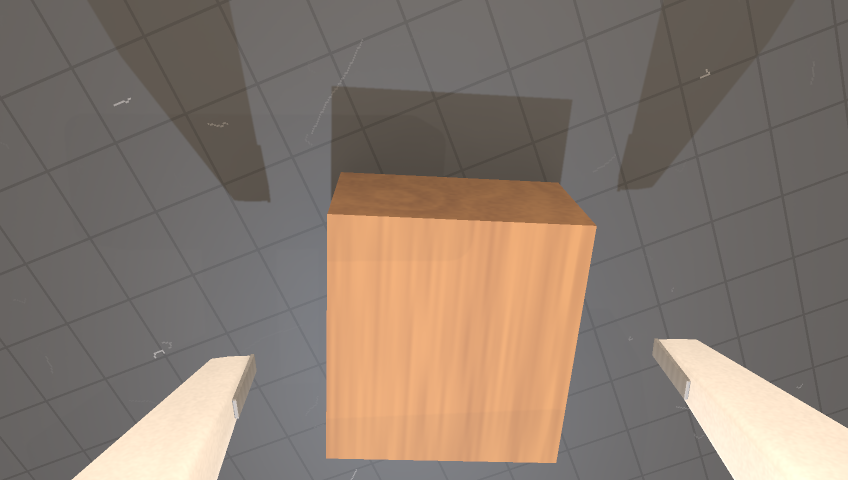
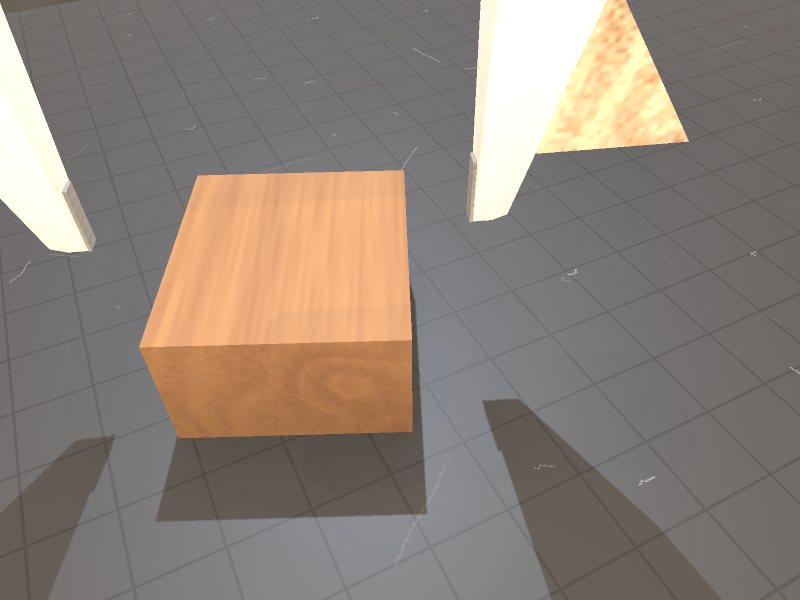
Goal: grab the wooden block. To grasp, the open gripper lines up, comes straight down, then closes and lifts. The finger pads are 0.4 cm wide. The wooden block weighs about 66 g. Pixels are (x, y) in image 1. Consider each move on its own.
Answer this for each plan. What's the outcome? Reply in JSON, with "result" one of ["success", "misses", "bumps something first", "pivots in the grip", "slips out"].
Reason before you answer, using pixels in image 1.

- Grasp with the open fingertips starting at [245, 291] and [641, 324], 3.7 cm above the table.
Way in: clear.
Between the pads: nothing. They close 0.4 cm short of it.
Answer: {"result": "misses"}

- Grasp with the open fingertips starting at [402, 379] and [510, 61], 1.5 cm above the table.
Way in: a finger hits the wooden block at [395, 420].
Answer: {"result": "bumps something first"}

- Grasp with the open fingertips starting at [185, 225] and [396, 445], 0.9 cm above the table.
Way in: clear.
The fingers overlap it by 2.4 cm from their tips.
They meet a corner or a slope.
That's too steep for friction to hold.
Answer: {"result": "slips out"}

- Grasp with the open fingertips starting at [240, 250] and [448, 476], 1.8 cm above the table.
Way in: clear.
The fingers overlap it by 1.4 cm from their tips.
They meet a corner or a slope.
That's too steep for friction to hold.
Answer: {"result": "slips out"}

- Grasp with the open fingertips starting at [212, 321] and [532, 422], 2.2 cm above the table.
Way in: a finger hits the wooden block at [539, 456].
Answer: {"result": "bumps something first"}

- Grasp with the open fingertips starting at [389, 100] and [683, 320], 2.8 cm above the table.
Way in: clear.
The fingers overlap it by 0.4 cm from their tips.
They meet a corner or a slope.
That's too steep for friction to hold.
Answer: {"result": "slips out"}
